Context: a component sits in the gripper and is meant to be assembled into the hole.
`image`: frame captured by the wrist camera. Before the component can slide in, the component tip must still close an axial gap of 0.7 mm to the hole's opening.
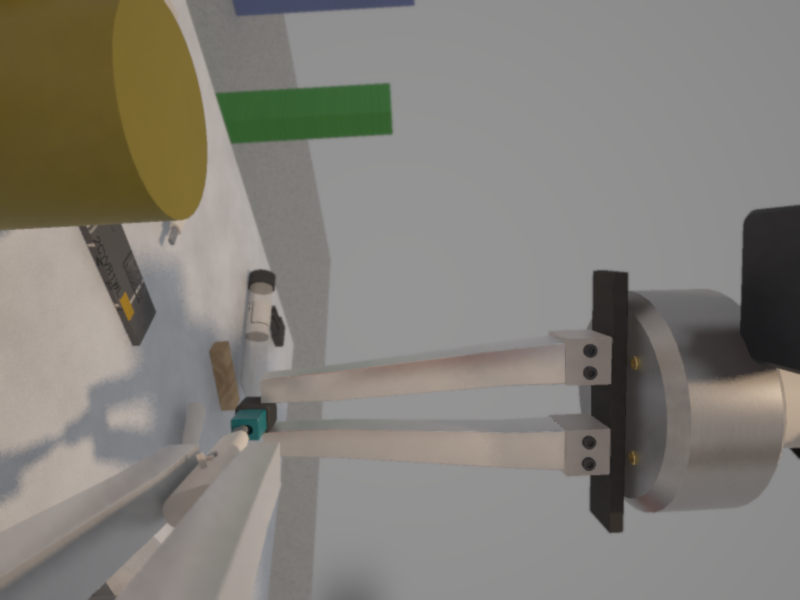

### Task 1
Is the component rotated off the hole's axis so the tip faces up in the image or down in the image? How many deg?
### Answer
down, 1.4°

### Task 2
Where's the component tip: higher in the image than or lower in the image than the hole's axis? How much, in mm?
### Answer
higher, 0.2 mm

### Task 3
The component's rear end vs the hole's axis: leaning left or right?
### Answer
right

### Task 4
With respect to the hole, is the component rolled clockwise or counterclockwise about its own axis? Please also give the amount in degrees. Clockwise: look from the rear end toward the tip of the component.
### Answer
counterclockwise, 17.0°

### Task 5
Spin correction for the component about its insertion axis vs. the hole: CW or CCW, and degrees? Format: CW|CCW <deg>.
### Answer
CW 17.0

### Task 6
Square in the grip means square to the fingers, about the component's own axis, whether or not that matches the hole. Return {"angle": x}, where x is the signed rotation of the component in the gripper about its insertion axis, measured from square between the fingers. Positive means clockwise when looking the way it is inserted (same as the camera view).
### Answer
{"angle": -17.0}

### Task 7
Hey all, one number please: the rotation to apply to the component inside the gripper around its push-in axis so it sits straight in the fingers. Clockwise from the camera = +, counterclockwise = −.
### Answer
17.0°
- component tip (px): (240, 430)
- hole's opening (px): (244, 430)
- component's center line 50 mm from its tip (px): (202, 493)
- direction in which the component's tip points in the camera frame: [-0.09, -0.07, 0.99]
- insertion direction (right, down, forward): [-0.03, -0.10, 1.00]
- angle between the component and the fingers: 5.6°
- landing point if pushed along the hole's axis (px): (241, 429)
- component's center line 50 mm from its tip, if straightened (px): (188, 498)
